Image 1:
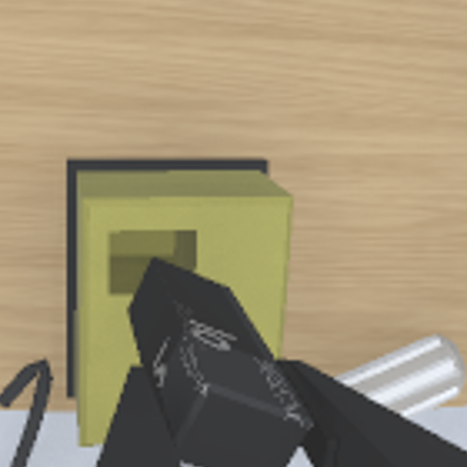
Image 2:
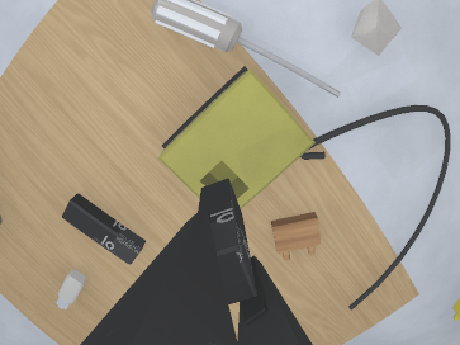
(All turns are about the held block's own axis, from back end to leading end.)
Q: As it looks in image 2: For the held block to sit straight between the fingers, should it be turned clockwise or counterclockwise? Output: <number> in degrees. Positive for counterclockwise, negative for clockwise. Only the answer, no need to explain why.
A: +23
